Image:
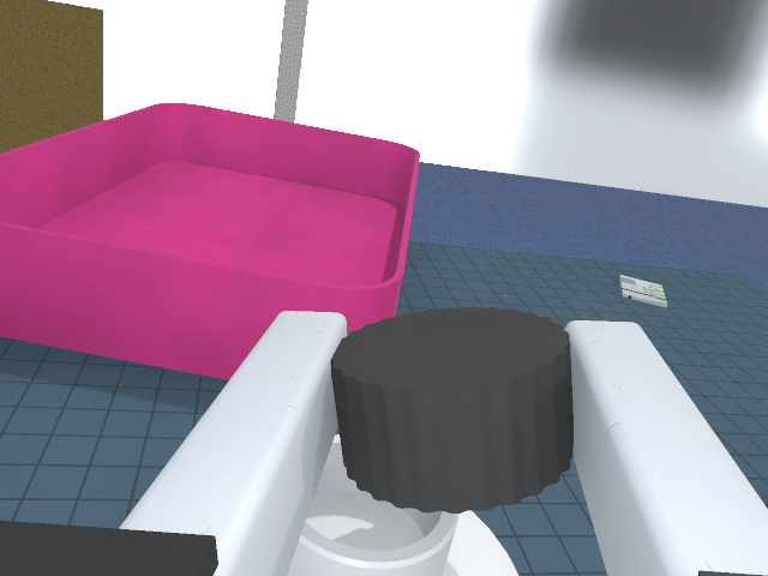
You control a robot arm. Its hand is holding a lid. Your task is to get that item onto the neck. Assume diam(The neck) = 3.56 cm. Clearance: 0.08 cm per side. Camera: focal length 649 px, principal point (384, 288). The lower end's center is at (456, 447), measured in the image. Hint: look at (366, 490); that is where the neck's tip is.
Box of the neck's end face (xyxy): [276, 433, 455, 562]
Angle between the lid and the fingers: 94 degrees
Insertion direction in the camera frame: [-0.17, 0.90, 0.40]
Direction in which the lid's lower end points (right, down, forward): [0.11, 0.96, 0.24]
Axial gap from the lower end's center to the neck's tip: 1.33 cm
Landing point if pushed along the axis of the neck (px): (441, 503)

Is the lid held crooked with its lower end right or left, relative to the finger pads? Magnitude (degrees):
Right, 6 degrees

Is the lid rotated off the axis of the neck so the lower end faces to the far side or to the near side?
Near side

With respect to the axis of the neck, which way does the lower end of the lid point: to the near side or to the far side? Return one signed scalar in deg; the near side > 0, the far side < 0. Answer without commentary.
7

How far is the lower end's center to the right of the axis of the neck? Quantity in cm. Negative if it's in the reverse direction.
1.43

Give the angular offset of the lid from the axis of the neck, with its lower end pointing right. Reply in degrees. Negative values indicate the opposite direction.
17

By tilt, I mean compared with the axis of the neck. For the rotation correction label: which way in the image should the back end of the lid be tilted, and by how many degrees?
Right, 17°
